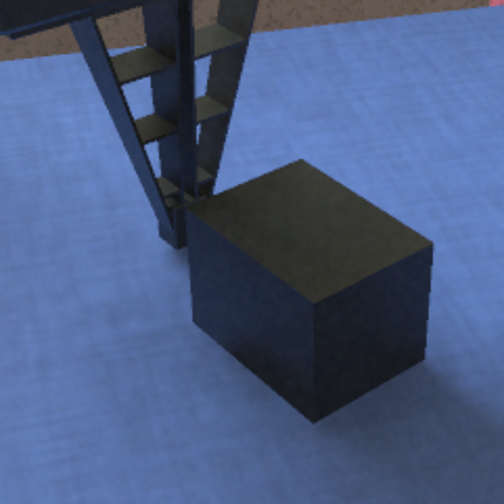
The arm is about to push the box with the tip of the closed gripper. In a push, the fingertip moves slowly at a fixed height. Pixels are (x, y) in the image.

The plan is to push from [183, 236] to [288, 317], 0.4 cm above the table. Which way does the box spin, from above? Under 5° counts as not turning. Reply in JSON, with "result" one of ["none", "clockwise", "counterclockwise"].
{"result": "none"}

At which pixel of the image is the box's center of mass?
[307, 284]
